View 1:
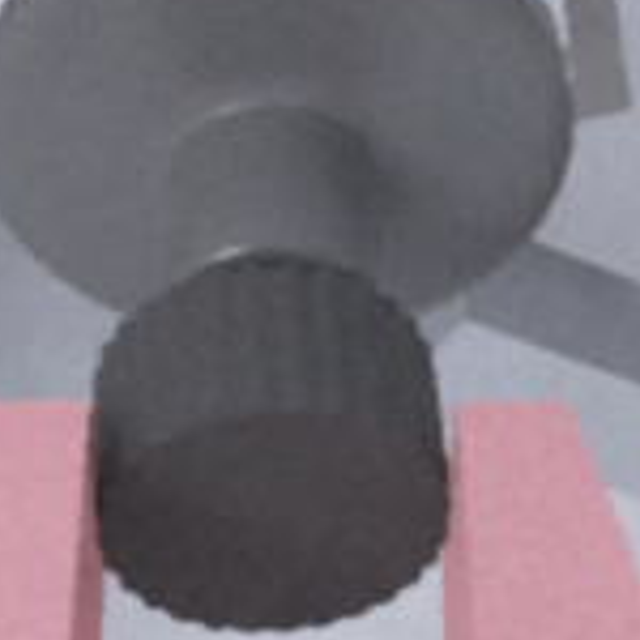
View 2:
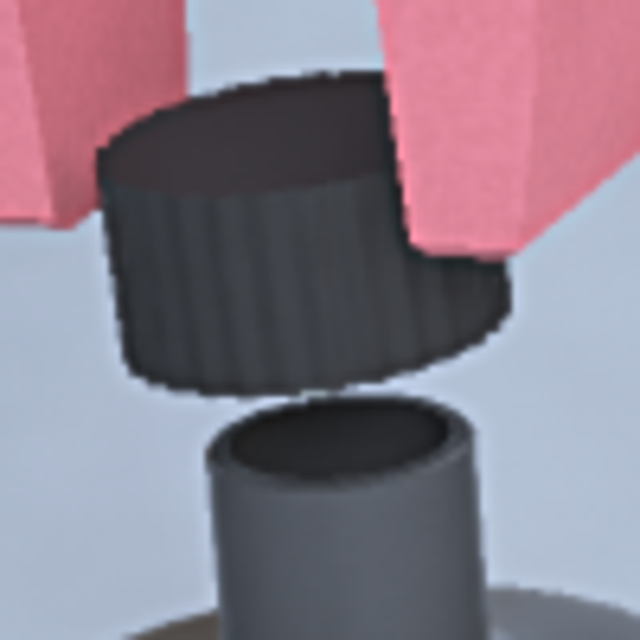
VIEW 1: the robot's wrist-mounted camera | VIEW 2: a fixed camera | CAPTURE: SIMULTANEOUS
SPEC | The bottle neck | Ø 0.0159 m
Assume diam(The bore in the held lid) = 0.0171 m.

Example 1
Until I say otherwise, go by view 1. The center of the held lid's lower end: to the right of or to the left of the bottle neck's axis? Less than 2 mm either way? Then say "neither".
neither
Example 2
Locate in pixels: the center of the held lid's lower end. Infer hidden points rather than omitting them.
[264, 384]
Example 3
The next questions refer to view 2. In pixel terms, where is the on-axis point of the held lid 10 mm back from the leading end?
[294, 167]
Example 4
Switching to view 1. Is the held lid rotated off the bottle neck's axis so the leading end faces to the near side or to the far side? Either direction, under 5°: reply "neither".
neither
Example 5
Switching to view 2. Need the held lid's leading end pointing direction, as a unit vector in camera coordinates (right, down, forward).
[0.18, 0.91, 0.37]
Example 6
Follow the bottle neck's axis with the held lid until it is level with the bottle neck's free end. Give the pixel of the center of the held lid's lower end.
[327, 456]
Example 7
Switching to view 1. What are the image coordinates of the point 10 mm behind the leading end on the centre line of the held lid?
[272, 501]
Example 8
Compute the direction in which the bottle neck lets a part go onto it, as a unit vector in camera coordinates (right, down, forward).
[0.00, -0.76, 0.64]
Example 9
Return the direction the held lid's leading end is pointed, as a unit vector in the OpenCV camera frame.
[-0.06, -0.76, 0.65]
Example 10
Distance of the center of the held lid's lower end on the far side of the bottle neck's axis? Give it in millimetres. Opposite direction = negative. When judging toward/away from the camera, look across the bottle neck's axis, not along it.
-2.9
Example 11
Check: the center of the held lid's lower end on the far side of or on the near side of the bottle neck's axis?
near side
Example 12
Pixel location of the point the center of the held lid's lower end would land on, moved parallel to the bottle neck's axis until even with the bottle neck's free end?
[264, 298]
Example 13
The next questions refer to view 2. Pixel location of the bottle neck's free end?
[339, 438]
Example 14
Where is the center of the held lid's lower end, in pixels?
[317, 331]
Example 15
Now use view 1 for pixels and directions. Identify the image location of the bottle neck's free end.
[273, 327]
